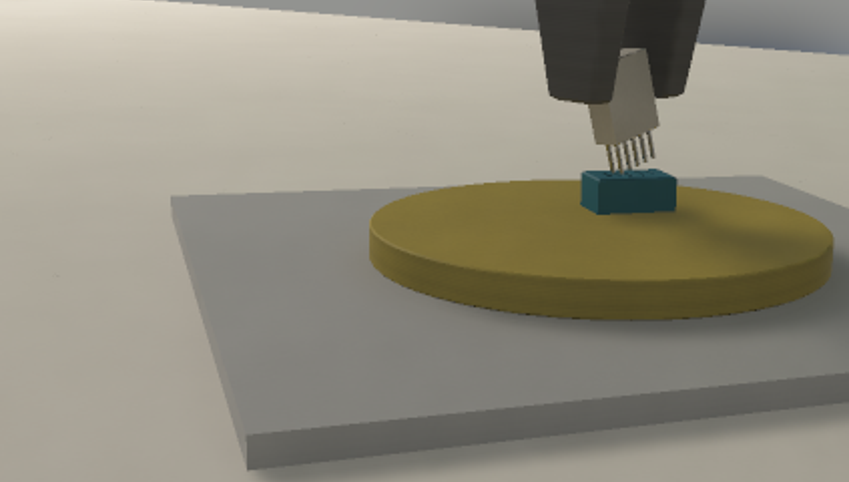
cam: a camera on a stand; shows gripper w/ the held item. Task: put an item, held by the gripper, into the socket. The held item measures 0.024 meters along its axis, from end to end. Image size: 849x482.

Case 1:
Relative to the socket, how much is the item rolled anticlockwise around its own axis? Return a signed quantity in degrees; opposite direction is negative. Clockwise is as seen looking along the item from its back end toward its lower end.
25
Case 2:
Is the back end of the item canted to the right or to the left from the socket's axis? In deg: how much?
left, 12°
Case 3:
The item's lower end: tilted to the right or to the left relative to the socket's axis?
right
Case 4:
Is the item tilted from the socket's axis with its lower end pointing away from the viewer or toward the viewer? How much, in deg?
away, 6°
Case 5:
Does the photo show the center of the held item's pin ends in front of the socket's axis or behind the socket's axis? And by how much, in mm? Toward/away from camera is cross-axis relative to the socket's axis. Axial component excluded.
Unclear from this view: probably between 11 mm in front and 0 mm. A closer look or another angle would help.
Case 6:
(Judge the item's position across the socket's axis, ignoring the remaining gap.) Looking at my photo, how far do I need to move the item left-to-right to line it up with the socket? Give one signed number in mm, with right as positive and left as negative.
-1 mm
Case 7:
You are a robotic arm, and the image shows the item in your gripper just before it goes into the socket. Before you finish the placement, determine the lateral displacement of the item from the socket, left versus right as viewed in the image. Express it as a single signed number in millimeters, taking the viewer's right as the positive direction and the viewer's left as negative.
+1 mm
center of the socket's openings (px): [629, 173]
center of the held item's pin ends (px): [633, 165]
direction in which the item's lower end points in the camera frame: [0.18, 0.94, 0.30]
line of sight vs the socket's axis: 80°
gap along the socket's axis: 2 mm
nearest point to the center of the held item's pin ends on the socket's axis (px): [629, 162]
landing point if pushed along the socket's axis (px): [633, 176]
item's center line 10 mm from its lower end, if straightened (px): [635, 118]
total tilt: 14°
